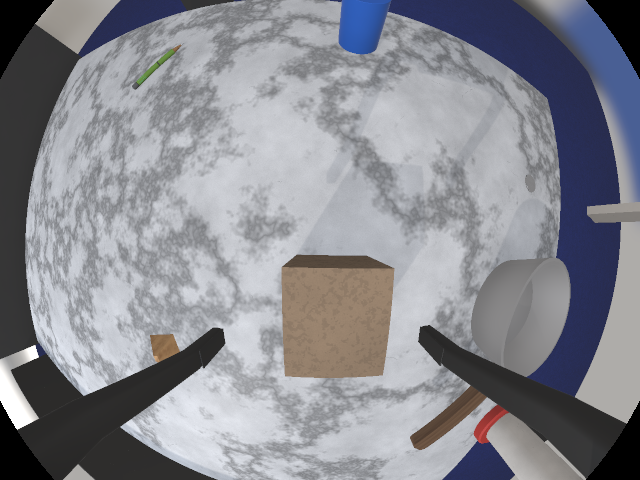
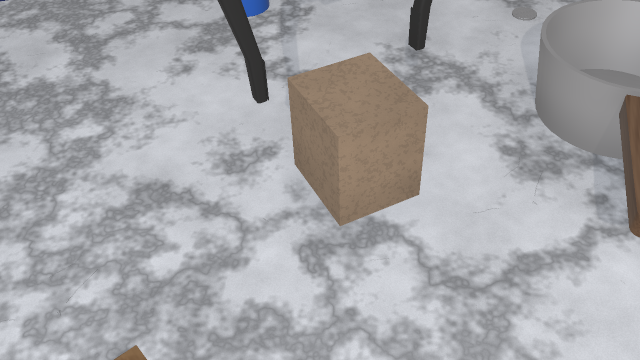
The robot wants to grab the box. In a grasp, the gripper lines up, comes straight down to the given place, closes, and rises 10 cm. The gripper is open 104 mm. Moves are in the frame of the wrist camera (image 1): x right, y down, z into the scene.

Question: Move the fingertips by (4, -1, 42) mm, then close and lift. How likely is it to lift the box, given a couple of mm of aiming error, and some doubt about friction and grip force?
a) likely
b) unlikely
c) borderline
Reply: a

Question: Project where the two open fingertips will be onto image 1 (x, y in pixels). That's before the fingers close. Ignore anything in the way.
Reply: (253, 311) and (400, 309)
